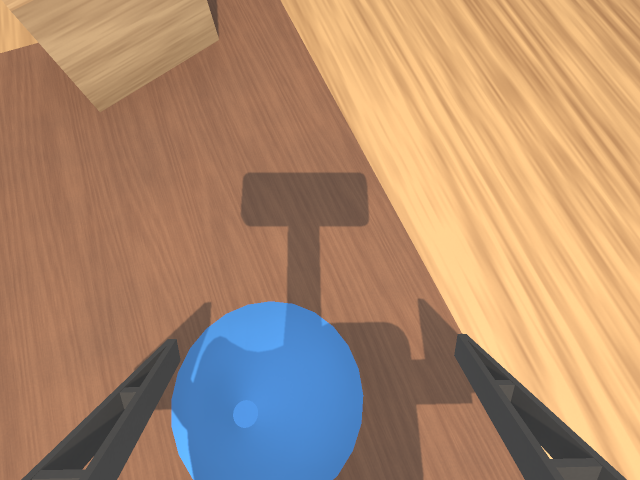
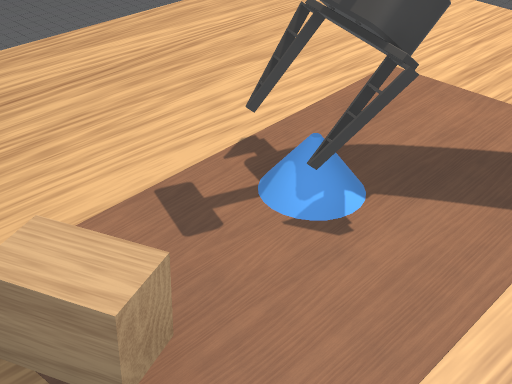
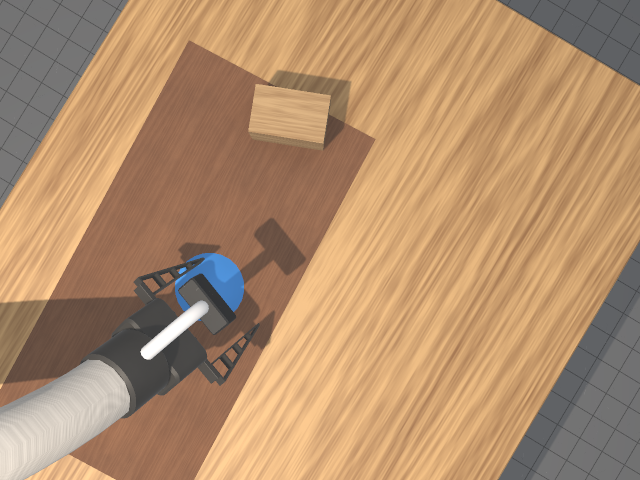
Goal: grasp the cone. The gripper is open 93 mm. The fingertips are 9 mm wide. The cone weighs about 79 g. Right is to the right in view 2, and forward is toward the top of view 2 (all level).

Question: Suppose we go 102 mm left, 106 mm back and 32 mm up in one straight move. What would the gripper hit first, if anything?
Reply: Nothing
